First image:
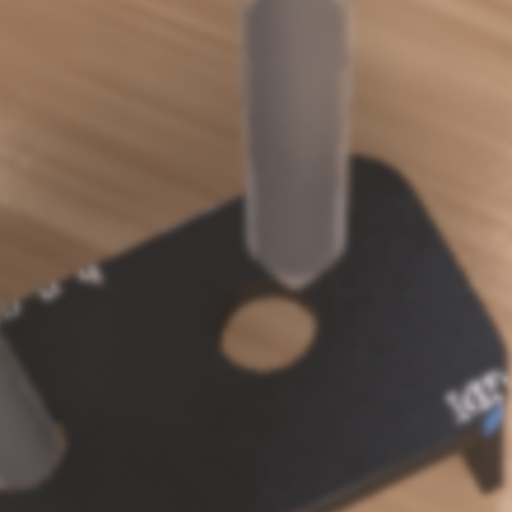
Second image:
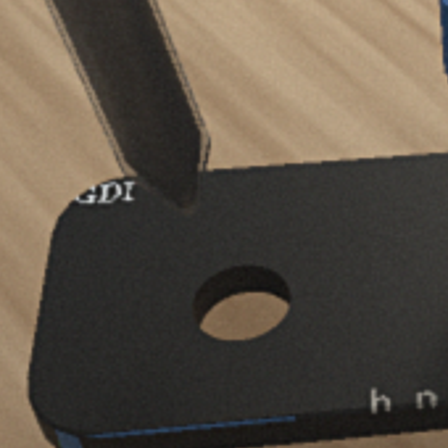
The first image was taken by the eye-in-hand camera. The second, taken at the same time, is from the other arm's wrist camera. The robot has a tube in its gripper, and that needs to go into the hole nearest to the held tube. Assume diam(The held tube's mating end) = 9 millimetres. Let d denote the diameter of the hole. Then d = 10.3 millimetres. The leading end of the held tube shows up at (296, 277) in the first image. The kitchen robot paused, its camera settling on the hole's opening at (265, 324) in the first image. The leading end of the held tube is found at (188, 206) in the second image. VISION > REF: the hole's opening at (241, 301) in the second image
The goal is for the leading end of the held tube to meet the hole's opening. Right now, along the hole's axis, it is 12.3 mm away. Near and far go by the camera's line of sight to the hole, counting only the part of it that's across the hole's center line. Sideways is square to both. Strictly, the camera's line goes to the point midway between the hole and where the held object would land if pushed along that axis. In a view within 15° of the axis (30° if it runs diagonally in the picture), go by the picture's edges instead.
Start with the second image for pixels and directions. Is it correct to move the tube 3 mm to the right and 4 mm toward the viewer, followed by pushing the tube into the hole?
No. Swing the tube's back end 6° to the right, pivoting on its tip. Then make that move, and push it straight in.
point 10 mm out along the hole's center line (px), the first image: (252, 281)
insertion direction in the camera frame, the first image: [0.11, 0.44, 0.89]
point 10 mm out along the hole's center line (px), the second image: (227, 239)
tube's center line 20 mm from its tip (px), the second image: (127, 61)
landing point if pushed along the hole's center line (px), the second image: (207, 284)
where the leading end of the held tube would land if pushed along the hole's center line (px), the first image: (308, 330)
